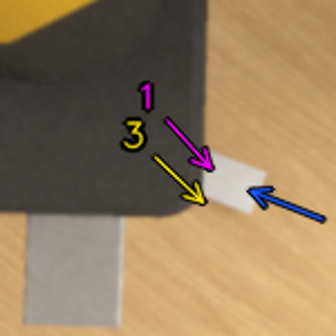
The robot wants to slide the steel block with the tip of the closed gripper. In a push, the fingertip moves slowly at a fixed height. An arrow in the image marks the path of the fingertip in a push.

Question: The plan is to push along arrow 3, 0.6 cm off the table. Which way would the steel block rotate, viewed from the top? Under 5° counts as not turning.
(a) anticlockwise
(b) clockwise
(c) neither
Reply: a
